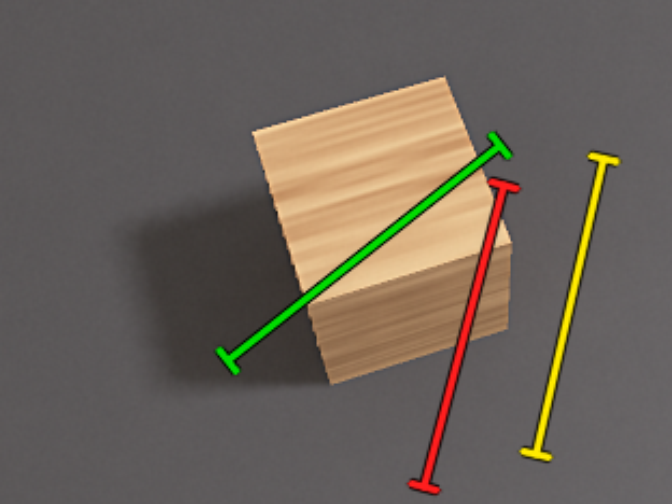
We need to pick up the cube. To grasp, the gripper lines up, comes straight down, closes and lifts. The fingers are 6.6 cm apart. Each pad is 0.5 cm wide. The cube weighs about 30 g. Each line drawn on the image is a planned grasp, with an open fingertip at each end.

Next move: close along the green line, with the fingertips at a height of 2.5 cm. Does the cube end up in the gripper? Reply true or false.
true
